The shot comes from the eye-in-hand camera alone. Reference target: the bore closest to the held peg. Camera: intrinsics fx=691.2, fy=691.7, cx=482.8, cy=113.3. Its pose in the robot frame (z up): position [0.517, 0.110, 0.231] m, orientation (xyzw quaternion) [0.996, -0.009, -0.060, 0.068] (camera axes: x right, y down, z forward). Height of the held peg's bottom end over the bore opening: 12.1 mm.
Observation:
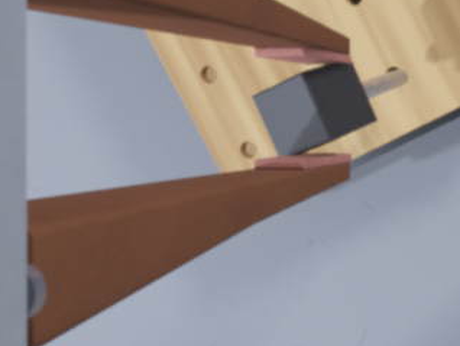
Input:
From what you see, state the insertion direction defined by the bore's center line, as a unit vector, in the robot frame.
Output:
[0.00, 0.00, -1.00]

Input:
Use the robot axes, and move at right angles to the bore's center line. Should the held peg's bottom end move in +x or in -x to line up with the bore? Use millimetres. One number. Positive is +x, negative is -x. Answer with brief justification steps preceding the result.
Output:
Move right ≈ -4.9 mm, along [1.00, -0.03, 0.00]
Move down in the image ≈ 0.7 mm, along [-0.03, -1.00, 0.00]
x: -4.9 × 1.0 + 0.7 × -0.03 = -4.9 mm
Final answer: -4.9

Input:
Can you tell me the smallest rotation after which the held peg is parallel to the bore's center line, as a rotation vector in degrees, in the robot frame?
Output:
[-6, 17, 0]

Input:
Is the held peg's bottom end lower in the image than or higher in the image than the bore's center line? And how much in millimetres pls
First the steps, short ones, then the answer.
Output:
Leading end at (400, 77), bore at (394, 75)
Gap along the axis ≈ 12.1 mm
Pushed straight in, it lands at (410, 73)
Its miss has a component of 2.3 px up in the image
Scale that way ≈ 3.41 px/mm
Offset = 2.3 / 3.41 = 0.7 mm
Final answer: higher, 0.7 mm

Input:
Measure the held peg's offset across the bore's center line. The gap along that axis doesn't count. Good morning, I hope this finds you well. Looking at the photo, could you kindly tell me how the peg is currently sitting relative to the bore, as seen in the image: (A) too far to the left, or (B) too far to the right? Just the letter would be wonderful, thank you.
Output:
B

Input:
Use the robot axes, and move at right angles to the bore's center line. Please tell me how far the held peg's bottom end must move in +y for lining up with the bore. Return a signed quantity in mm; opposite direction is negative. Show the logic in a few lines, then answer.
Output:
Move right ≈ -4.9 mm, along [1.00, -0.03, 0.00]
Move down in the image ≈ 0.7 mm, along [-0.03, -1.00, 0.00]
y: -4.9 × -0.03 + 0.7 × -1.0 = -0.6 mm
Final answer: -0.6

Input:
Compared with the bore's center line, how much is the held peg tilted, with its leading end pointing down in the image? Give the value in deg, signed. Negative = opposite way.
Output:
-7

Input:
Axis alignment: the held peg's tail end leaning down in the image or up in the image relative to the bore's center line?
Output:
down

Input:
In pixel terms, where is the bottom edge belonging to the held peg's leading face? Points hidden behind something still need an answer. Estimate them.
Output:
(401, 85)

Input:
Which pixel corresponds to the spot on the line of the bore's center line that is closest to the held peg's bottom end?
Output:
(383, 79)

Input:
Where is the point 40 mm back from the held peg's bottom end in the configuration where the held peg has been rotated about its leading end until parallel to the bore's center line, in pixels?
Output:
(357, 92)
